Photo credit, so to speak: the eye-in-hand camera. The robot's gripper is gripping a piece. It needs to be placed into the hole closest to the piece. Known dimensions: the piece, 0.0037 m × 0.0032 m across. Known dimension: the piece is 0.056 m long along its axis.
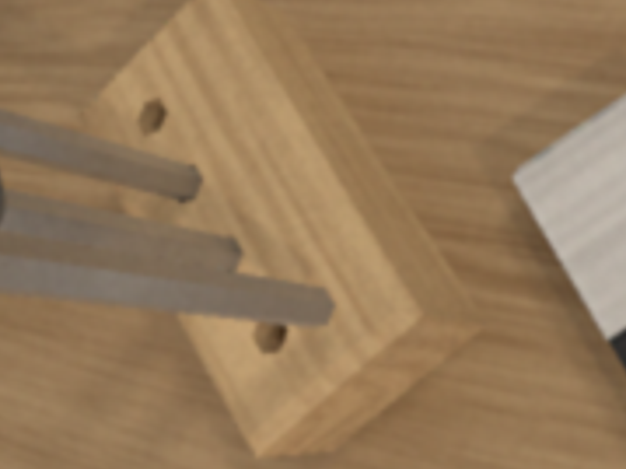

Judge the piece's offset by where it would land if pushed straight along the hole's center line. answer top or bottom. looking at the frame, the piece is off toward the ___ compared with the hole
top
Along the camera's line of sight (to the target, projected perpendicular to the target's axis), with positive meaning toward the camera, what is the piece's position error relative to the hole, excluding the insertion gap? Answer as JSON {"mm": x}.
{"mm": 8}
